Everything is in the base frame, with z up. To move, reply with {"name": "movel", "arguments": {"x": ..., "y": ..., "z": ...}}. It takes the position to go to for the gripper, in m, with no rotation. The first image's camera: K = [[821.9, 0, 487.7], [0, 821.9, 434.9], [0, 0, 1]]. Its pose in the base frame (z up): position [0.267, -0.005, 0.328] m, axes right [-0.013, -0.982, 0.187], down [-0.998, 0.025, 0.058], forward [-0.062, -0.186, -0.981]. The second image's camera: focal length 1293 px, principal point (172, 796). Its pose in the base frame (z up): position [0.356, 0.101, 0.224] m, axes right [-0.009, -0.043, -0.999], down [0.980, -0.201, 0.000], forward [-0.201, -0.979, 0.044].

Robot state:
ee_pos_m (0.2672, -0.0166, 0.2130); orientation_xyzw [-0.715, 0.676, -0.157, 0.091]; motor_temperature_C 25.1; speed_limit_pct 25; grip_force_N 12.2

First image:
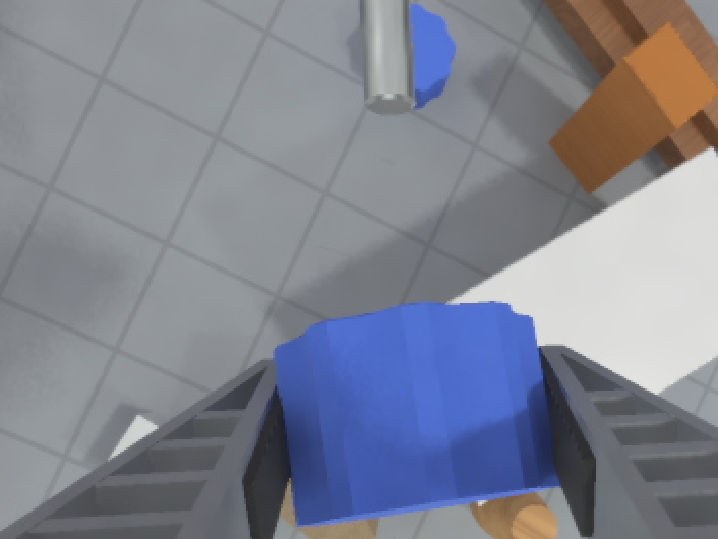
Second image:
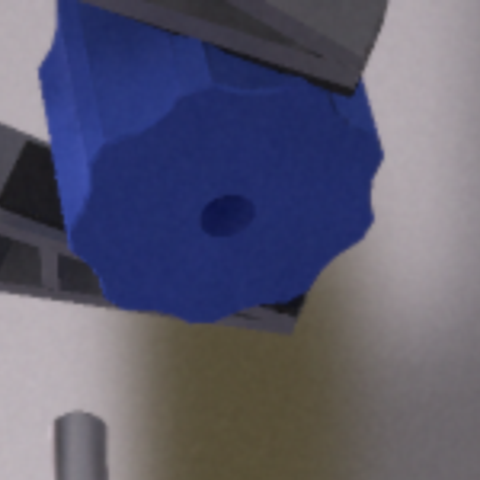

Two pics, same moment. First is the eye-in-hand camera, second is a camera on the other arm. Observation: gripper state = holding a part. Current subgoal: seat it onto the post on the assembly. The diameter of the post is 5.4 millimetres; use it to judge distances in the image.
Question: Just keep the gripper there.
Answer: {"name": "movel", "arguments": {"x": 0.2672, "y": -0.0166, "z": 0.2130}}
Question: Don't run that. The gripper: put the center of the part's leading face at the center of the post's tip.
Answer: {"name": "movel", "arguments": {"x": 0.2908, "y": -0.0143, "z": 0.2271}}
